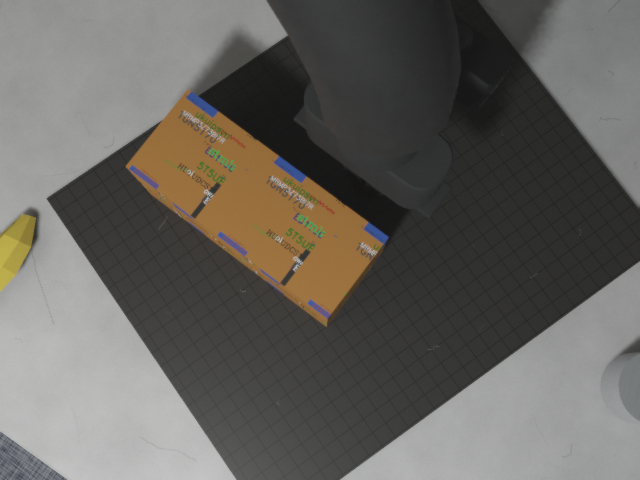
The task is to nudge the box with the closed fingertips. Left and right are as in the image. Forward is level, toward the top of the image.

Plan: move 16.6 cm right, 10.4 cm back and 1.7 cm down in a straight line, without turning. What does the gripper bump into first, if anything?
The table
